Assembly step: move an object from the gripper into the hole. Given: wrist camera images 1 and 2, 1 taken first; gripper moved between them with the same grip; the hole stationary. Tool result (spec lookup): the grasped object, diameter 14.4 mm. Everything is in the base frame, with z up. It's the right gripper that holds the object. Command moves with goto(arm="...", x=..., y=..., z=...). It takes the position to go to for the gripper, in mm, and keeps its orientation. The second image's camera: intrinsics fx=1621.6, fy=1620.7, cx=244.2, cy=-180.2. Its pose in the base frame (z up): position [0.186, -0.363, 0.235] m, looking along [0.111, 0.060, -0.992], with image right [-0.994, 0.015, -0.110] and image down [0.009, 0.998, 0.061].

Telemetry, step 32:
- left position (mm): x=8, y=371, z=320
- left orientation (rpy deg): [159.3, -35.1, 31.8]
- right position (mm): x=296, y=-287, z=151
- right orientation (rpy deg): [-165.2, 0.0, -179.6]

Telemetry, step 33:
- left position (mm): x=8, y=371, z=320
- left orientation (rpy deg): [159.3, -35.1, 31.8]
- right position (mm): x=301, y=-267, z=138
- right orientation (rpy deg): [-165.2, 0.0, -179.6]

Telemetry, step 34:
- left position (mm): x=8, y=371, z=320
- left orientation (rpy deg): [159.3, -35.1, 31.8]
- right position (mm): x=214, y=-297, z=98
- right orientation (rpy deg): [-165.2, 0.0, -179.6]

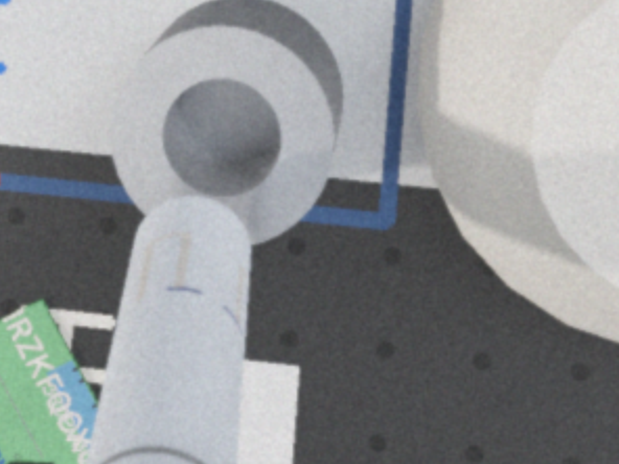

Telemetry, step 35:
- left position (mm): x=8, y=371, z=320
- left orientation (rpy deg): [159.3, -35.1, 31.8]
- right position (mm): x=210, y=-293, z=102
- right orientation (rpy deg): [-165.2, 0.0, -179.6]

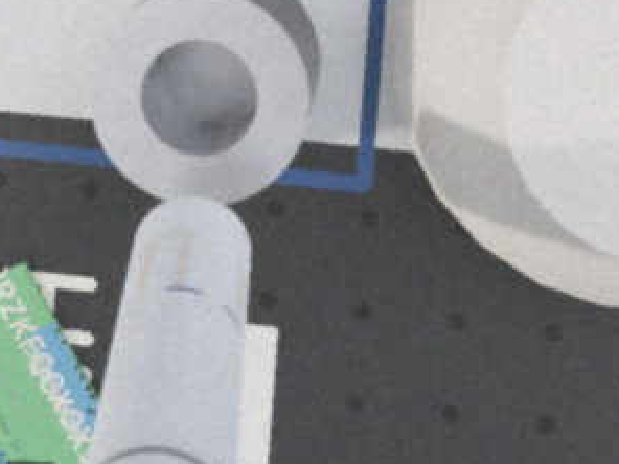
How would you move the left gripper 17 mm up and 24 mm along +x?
goto(arm="left", x=32, y=371, z=337)
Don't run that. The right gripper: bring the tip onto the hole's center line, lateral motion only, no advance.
goto(arm="right", x=211, y=-309, z=102)
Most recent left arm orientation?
[159.3, -35.1, 31.8]
